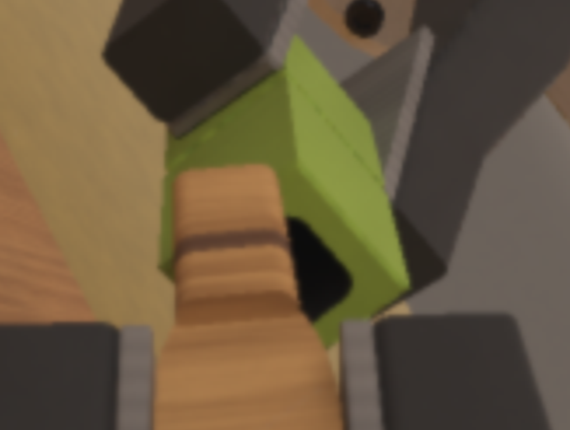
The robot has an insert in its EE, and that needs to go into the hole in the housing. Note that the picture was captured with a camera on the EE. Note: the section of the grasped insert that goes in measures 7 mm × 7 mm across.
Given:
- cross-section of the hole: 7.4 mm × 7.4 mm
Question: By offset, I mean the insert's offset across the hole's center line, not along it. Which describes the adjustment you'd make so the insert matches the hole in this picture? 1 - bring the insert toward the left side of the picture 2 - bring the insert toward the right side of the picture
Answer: 2
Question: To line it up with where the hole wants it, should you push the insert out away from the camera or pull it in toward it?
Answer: Push out
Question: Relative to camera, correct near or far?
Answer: Far
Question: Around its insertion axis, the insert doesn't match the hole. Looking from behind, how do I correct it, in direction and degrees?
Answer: Counter-clockwise by 35°
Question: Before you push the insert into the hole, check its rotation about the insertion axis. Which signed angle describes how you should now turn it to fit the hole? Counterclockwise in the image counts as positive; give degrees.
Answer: +35°
